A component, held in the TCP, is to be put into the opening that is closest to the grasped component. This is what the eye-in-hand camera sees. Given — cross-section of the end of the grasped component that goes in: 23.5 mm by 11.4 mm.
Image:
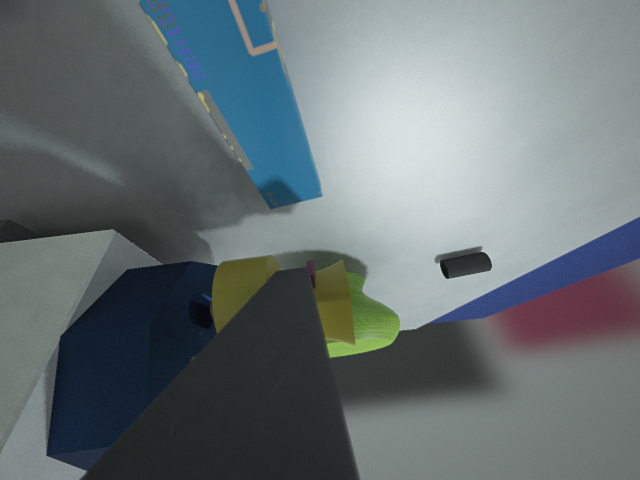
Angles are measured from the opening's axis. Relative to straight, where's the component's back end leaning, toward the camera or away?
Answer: It's leaning toward the camera.
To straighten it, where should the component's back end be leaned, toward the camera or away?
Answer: It should be leaned away from the camera.
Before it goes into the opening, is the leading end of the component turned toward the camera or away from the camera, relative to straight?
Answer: away
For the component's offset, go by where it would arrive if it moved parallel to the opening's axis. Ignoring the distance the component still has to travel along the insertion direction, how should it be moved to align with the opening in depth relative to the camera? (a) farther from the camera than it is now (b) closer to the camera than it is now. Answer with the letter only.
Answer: a
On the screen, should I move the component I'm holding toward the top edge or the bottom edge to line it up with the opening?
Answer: top
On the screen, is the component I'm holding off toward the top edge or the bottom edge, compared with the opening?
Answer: bottom
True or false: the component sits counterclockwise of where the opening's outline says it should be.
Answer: False.
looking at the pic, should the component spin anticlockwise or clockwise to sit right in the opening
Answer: anticlockwise
